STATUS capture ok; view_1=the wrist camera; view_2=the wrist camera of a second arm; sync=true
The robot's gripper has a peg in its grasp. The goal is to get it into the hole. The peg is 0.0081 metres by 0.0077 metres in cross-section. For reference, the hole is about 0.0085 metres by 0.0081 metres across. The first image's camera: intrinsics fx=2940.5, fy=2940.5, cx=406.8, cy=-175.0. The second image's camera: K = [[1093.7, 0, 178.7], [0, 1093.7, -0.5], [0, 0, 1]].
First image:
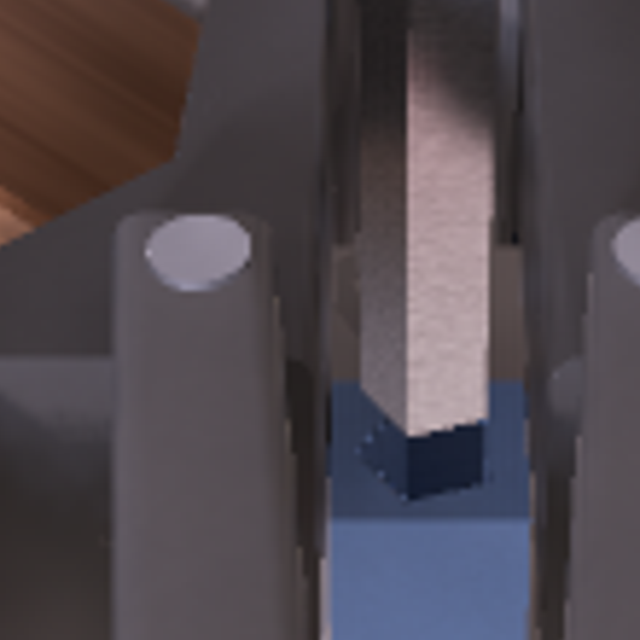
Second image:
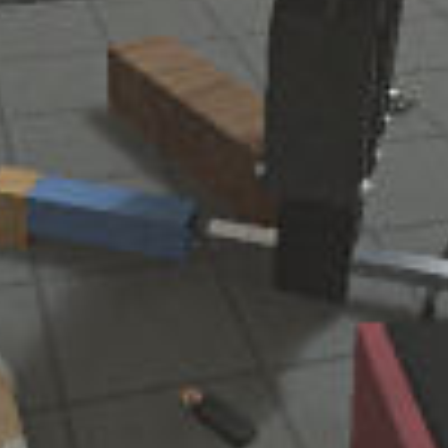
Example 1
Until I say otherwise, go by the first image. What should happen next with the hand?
It's lined up and straight, so push it straight in.
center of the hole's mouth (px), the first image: (428, 449)
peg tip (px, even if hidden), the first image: (429, 395)
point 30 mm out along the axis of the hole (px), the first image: (431, 77)
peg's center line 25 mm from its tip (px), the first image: (431, 82)
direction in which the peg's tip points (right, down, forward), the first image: [0.00, 0.83, 0.56]
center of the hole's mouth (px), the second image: (192, 231)
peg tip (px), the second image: (208, 233)
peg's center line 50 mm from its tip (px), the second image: (389, 265)
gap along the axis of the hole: 4.8 mm
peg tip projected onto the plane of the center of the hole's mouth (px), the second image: (192, 230)
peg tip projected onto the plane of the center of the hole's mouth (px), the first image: (428, 450)
